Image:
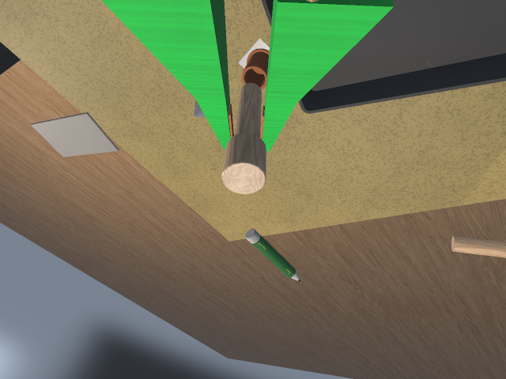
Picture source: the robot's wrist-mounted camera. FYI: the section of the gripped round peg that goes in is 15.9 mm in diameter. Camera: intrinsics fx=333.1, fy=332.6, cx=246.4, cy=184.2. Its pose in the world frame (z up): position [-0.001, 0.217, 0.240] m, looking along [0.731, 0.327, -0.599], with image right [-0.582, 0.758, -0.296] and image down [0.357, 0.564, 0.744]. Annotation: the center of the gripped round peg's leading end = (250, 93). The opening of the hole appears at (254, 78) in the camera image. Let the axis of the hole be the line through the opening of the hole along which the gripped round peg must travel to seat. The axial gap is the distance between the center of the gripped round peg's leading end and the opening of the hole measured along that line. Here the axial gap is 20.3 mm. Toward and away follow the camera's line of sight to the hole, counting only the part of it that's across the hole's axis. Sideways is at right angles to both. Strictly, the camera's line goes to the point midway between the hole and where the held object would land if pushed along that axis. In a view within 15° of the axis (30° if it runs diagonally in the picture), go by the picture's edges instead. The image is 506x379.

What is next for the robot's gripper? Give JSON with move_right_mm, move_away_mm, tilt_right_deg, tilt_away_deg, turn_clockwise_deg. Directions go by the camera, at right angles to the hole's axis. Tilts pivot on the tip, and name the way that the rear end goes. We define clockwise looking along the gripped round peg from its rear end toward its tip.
{"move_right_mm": -1.9, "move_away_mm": 1.0, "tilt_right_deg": -10, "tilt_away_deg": 7, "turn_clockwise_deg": 0}
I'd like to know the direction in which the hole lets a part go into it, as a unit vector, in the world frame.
[0.08, 0.00, -1.00]
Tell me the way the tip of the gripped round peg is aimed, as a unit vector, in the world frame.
[0.25, -0.12, -0.96]
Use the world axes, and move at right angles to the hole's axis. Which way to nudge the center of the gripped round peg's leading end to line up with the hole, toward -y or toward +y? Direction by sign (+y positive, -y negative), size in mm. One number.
-1.5
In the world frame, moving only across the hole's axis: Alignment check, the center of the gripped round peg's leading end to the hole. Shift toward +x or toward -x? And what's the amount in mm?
1.5 mm +x
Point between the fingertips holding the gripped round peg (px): (246, 146)
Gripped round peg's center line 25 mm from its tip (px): (249, 111)
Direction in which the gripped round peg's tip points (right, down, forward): [0.05, -0.69, 0.72]
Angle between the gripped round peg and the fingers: 64 deg
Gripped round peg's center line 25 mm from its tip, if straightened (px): (241, 112)
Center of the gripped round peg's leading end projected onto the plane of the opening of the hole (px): (257, 78)
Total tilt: 12 deg
